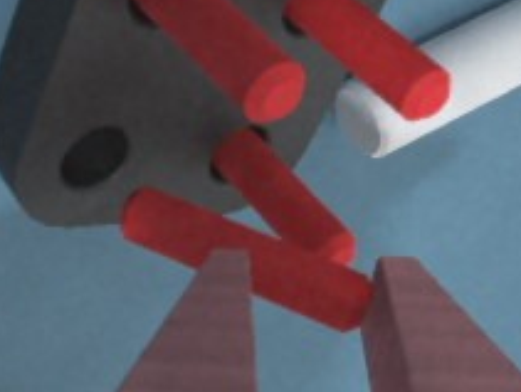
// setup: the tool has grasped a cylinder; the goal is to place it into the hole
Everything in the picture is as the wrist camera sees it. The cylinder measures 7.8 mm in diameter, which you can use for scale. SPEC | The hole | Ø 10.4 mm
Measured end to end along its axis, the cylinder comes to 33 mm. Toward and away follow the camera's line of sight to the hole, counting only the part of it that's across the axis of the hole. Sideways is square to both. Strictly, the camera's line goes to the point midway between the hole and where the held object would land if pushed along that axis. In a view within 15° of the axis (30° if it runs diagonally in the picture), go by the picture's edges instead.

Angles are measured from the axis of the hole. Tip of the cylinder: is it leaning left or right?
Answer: Left.
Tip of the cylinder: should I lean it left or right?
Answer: Right.
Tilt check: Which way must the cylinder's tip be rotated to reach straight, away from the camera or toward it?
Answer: The tip must be rotated 18° away from the camera.
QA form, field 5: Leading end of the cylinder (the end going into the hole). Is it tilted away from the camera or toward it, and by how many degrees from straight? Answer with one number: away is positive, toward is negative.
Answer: -18°
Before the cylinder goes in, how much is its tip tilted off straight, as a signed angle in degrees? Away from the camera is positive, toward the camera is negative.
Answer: -18°
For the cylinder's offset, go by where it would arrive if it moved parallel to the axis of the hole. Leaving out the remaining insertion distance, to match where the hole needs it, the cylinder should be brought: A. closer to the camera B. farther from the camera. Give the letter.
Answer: A
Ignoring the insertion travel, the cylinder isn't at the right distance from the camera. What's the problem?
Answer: It's too far from the camera.
